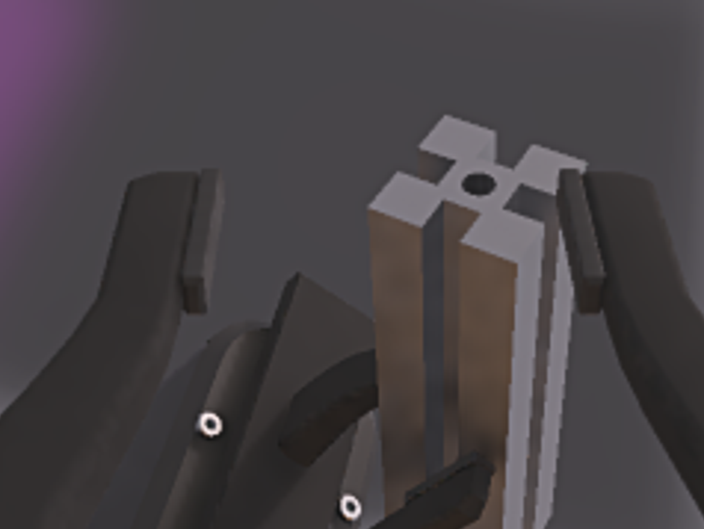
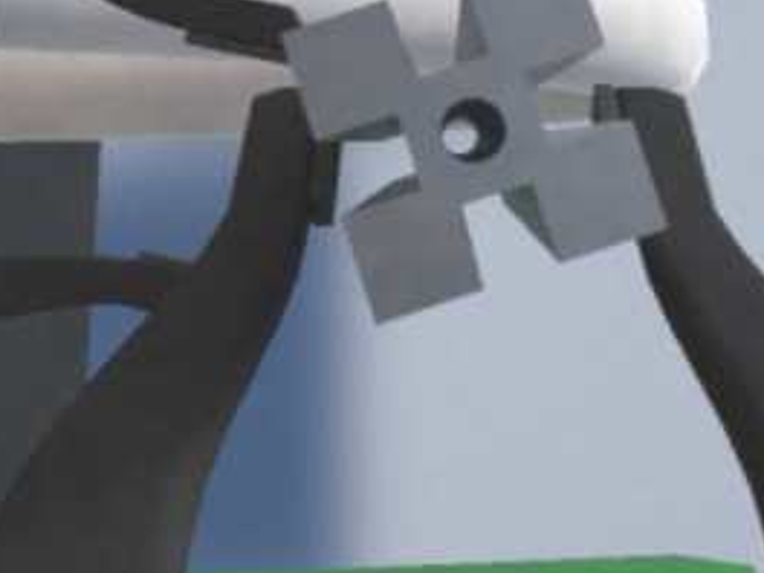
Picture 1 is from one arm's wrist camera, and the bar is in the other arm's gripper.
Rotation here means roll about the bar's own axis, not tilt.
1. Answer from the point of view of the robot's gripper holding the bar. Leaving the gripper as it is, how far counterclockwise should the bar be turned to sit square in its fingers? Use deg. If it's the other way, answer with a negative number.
-18
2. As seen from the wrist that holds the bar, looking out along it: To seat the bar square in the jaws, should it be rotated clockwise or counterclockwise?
Clockwise
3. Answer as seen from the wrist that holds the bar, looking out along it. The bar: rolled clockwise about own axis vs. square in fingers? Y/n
No
